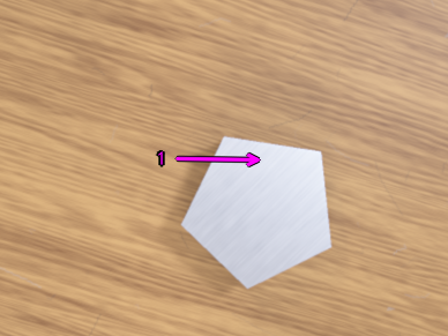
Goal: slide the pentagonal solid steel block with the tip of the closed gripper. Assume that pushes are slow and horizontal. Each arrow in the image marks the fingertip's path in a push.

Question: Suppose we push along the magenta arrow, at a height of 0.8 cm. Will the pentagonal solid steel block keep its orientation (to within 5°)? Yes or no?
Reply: No

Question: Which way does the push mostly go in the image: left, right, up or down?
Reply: right

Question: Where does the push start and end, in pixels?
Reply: From [177, 158] to [257, 159]
